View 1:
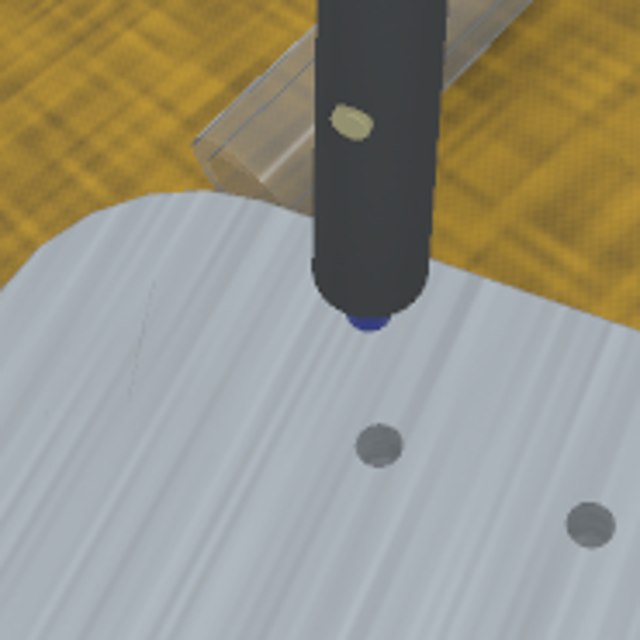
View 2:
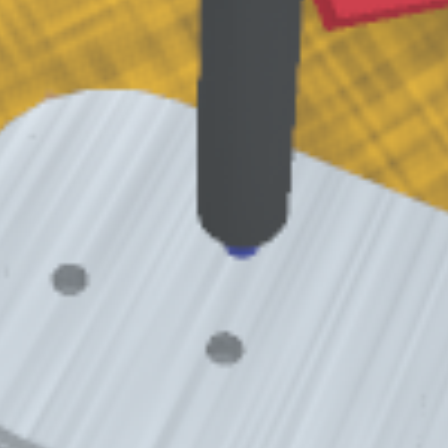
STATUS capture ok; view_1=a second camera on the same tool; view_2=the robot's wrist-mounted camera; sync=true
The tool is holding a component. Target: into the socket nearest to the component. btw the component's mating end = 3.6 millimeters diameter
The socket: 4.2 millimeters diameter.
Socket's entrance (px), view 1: (379, 445)
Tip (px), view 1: (368, 312)
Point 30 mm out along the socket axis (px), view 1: (365, 253)
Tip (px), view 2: (241, 243)
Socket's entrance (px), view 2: (224, 349)
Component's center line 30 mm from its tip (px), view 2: (248, 65)
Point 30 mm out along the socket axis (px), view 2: (246, 223)
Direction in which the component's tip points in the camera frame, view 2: [-0.06, 0.67, 0.74]
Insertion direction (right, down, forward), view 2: [-0.12, 0.64, 0.76]
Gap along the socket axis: 24 mm
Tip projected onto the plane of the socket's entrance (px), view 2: (225, 339)
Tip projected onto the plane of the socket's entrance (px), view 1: (378, 457)

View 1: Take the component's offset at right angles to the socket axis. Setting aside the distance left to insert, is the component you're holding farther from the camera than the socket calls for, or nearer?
Nearer

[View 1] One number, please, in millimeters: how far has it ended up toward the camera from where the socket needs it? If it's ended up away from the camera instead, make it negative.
+1 mm

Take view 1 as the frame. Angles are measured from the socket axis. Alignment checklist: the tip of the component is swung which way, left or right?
left

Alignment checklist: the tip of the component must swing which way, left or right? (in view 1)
right

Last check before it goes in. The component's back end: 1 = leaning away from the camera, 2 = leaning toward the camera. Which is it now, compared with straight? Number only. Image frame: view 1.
2

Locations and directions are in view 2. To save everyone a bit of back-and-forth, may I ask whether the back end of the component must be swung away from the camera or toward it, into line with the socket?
Toward
